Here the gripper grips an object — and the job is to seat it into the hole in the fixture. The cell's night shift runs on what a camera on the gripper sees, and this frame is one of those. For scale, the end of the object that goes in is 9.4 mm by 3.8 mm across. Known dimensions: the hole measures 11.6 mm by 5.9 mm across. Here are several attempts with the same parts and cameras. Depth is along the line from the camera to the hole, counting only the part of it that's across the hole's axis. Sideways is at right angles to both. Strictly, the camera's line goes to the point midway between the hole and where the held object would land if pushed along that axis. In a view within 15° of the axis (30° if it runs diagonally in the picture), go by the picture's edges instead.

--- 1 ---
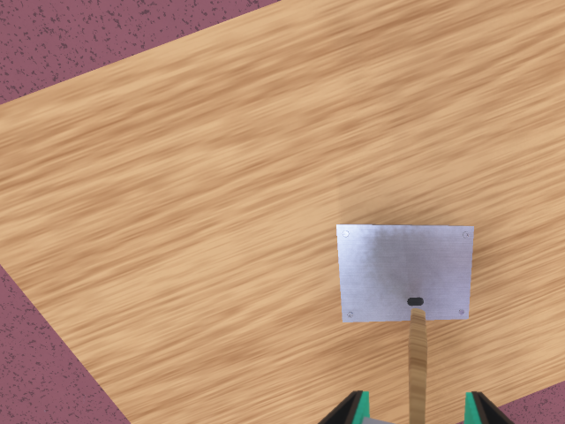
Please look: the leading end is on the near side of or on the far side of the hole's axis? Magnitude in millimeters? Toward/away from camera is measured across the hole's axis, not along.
Far side, 3.0 mm
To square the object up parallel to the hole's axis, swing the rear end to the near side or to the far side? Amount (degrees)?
Far side, 4°
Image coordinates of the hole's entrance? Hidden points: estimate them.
(415, 301)

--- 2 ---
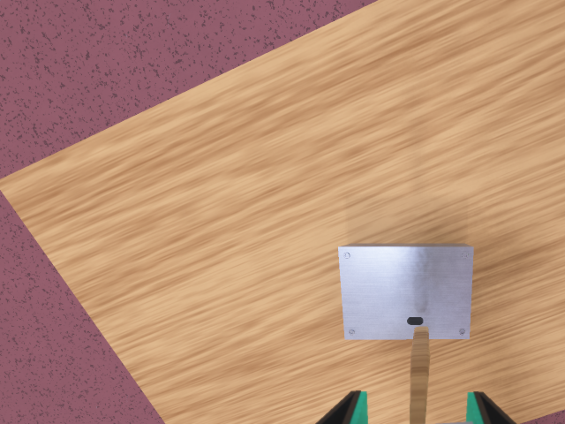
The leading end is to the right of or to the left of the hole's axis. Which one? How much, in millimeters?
Right, 4.3 mm
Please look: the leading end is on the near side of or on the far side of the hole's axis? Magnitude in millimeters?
Far side, 1.7 mm
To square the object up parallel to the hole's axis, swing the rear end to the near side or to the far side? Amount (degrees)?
Far side, 6°
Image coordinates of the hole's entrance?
(415, 320)

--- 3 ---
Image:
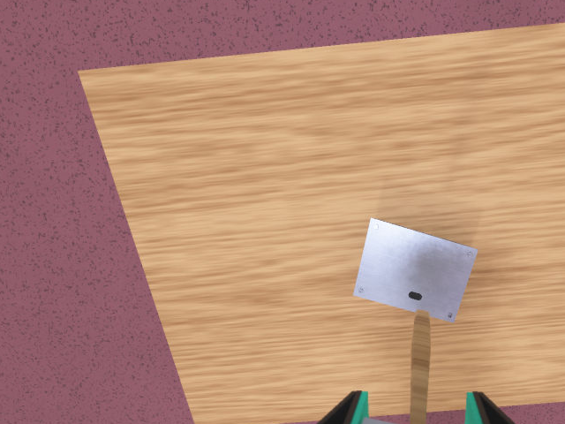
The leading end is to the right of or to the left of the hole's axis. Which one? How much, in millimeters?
Right, 5.6 mm
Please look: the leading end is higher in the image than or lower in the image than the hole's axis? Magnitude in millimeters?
Higher, 2.2 mm
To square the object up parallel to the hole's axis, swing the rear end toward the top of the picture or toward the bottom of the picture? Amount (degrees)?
0°
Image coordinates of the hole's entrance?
(415, 295)

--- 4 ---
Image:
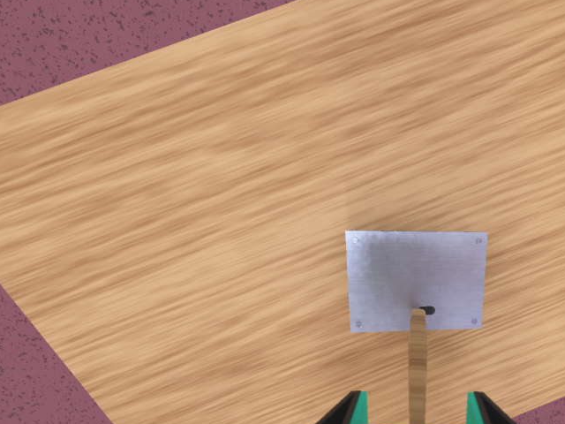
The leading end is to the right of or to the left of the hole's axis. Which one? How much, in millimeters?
Left, 4.8 mm
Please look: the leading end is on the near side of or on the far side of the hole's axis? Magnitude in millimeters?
Near side, 3.1 mm
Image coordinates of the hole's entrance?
(426, 310)

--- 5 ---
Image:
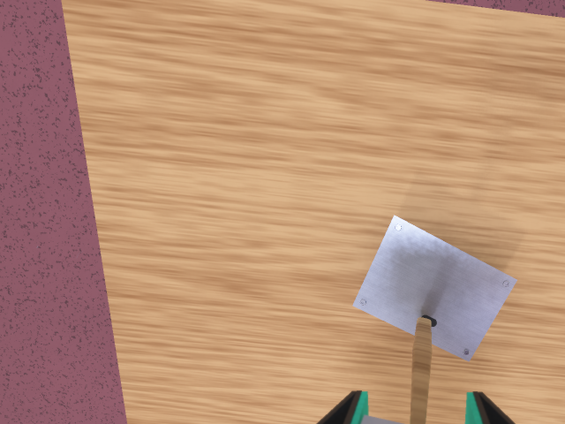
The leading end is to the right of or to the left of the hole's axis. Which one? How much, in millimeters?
Left, 3.1 mm
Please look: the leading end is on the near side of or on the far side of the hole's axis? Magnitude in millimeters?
Near side, 1.7 mm
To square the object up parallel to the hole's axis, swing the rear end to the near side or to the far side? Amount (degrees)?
Far side, 2°
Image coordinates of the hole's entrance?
(428, 320)

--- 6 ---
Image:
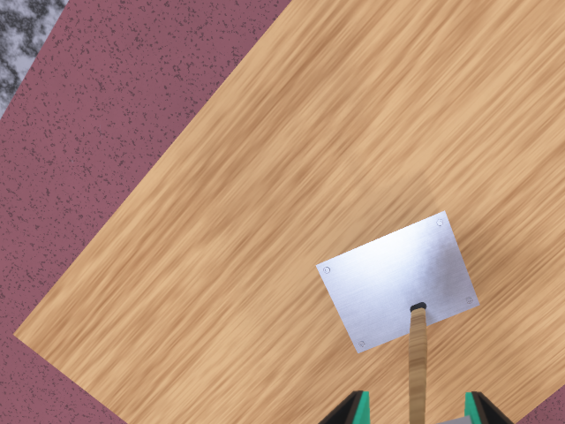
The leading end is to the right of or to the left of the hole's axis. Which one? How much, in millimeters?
0.0 mm
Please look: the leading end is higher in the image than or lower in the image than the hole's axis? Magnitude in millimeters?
Lower, 1.5 mm
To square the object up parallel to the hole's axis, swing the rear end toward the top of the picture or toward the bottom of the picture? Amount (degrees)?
Up, 4°
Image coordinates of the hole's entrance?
(418, 307)

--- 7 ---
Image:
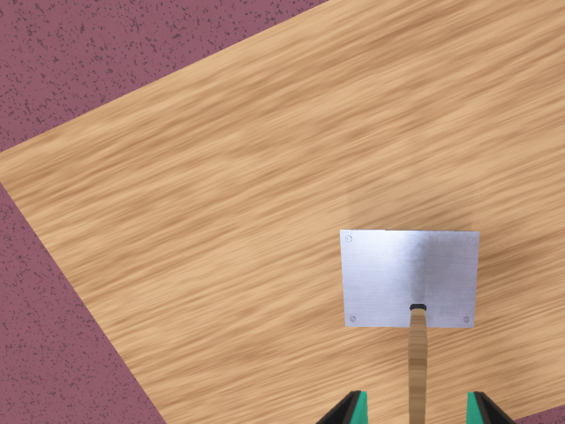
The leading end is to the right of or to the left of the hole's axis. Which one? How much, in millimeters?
0.0 mm
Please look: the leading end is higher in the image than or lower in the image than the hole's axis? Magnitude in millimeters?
0.0 mm
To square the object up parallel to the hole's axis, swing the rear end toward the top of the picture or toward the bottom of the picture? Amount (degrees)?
0°
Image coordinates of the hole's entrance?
(418, 308)
